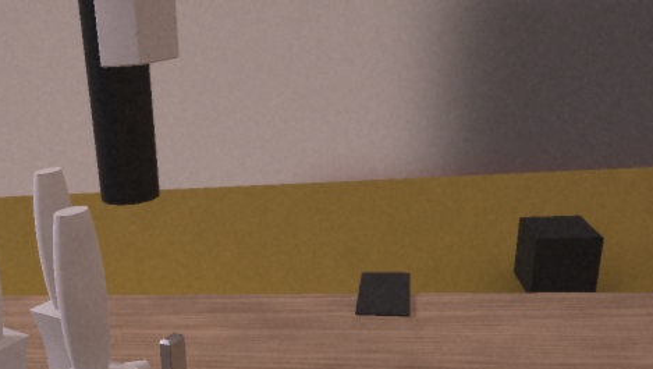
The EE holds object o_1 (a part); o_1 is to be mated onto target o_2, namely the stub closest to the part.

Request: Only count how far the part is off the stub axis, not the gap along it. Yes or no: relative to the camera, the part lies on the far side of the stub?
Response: No
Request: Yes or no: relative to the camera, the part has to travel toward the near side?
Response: No
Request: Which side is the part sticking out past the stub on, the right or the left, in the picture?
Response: left
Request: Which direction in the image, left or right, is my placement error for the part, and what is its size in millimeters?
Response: Left, 1 mm
